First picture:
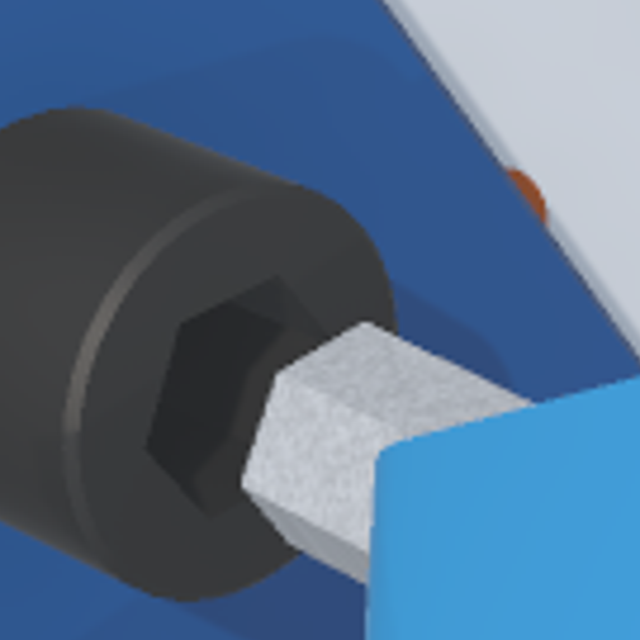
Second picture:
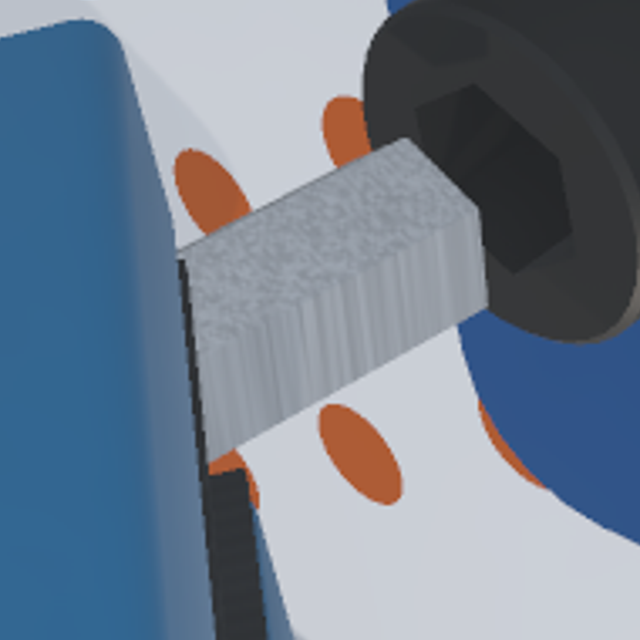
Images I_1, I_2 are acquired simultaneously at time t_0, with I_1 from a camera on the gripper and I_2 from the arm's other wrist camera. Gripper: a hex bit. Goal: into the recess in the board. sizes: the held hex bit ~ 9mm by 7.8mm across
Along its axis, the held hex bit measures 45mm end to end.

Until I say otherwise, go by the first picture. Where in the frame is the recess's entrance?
(243, 397)
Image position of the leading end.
(316, 428)
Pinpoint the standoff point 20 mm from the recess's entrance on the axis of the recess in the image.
(619, 564)
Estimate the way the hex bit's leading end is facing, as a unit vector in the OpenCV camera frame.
[-0.79, -0.39, 0.48]
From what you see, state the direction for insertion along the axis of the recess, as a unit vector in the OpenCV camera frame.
[-0.75, -0.32, 0.58]
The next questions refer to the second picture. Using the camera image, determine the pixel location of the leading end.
(425, 228)
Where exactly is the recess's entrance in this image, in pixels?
(494, 181)
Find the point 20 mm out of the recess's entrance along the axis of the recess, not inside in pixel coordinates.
(144, 427)
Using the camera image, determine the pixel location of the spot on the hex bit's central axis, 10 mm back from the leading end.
(247, 324)
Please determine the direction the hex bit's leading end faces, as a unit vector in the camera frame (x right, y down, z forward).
[0.79, -0.42, 0.45]
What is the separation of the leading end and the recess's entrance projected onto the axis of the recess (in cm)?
0.41
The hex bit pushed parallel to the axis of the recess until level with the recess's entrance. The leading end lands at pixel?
(493, 181)
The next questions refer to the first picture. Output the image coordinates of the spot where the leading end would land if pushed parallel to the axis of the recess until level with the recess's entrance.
(244, 396)
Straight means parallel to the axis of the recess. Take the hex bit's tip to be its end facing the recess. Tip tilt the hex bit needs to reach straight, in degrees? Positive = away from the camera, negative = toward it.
+7.1°
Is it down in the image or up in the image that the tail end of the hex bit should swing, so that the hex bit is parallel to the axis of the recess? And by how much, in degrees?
2.5° up
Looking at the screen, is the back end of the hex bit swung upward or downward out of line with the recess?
downward
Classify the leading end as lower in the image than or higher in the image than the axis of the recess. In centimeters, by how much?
0.01 cm higher
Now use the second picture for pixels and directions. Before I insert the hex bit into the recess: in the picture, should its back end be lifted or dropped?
Dropped
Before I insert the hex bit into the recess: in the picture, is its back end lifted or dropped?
Lifted
